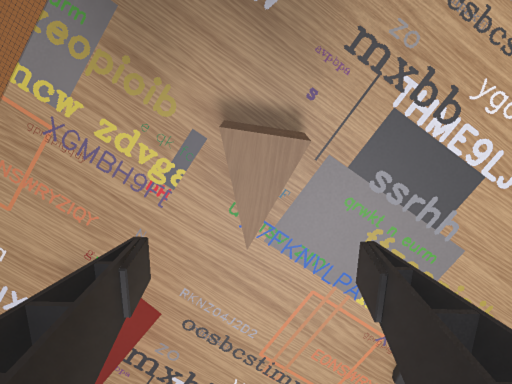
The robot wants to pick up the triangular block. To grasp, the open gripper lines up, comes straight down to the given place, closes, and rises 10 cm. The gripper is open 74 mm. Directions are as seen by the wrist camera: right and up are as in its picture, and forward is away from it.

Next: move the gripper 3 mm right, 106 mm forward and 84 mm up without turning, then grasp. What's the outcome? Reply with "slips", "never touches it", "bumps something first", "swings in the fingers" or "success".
never touches it
